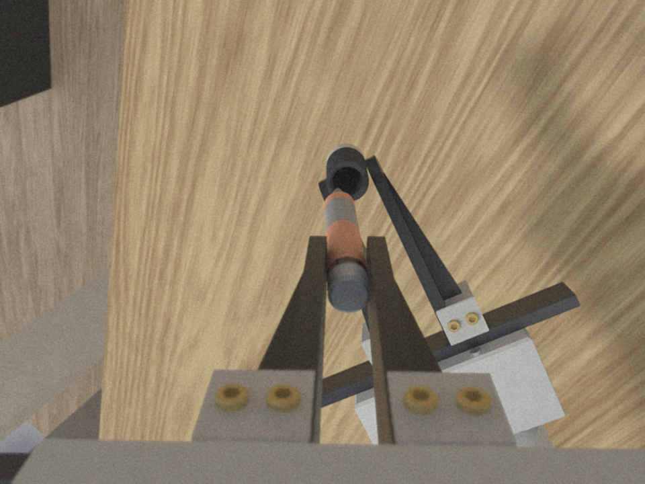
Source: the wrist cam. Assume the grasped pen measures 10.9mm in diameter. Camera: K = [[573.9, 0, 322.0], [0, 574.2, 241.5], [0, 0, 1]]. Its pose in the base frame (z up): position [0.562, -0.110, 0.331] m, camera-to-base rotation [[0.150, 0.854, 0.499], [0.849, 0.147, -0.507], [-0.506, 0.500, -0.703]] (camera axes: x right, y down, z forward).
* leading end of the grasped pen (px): (337, 188)
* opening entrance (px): (347, 182)
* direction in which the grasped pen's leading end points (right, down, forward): [-0.01, -0.40, 0.92]
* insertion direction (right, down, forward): [0.01, -0.40, 0.92]
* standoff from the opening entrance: 1.4 mm
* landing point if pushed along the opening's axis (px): (337, 187)
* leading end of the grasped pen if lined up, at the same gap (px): (347, 183)
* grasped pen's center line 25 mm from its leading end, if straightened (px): (338, 211)
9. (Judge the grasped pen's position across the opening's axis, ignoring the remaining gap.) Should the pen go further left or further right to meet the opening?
right
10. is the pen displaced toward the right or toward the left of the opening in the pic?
toward the left
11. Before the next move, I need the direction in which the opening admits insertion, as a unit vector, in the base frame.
[0.12, -0.51, -0.85]
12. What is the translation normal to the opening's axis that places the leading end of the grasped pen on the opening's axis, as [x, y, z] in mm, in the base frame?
[-1.5, 3.6, -2.4]
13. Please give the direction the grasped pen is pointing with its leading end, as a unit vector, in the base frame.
[0.11, -0.53, -0.84]
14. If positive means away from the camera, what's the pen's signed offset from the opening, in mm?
+1.8 mm
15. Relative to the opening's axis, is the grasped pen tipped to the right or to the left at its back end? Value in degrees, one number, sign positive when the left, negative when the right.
-1
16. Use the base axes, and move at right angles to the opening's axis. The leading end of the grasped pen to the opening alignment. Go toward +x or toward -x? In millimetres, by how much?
1.5 mm -x
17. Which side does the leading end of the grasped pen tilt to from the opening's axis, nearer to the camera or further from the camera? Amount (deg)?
0°
